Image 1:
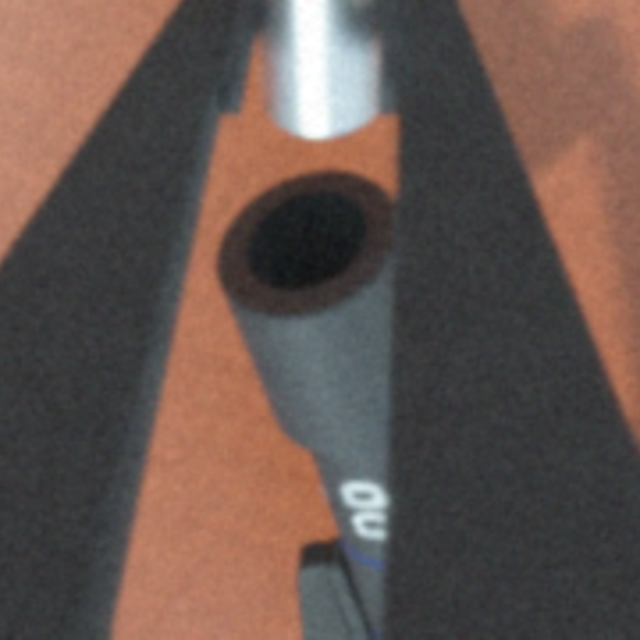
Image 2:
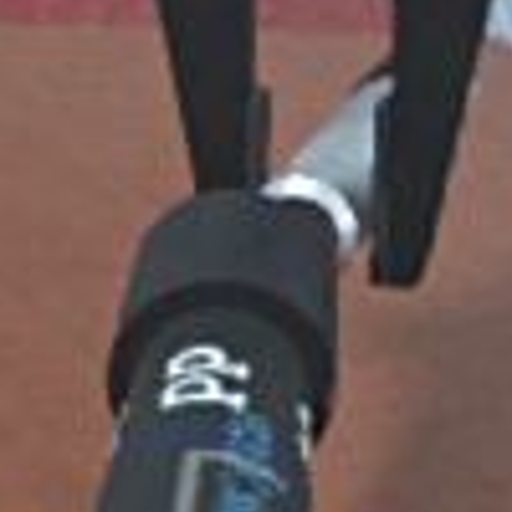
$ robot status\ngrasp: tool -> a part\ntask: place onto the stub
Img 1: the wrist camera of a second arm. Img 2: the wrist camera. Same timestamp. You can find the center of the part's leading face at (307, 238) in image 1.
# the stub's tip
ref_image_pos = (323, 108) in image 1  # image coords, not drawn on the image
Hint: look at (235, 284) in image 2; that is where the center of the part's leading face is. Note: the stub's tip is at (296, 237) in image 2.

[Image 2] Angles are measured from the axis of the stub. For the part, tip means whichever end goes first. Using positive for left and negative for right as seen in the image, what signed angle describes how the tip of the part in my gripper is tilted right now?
12°
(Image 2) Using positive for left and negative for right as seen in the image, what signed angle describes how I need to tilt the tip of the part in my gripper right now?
-12°
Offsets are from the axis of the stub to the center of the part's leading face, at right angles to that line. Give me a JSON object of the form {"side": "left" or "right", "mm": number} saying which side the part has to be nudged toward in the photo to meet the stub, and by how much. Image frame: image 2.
{"side": "right", "mm": 2.3}
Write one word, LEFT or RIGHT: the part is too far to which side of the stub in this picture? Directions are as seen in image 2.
LEFT
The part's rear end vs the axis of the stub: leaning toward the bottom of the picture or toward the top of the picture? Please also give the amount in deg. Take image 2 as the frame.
down, 6°
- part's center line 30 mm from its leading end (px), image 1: (371, 418)
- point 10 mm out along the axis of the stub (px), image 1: (326, 189)
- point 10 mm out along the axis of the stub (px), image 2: (274, 264)
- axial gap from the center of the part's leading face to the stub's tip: 16.6 mm
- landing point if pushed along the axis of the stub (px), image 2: (275, 237)
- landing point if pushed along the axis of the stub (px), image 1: (301, 107)
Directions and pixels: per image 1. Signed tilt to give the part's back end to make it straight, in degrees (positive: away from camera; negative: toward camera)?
-5°
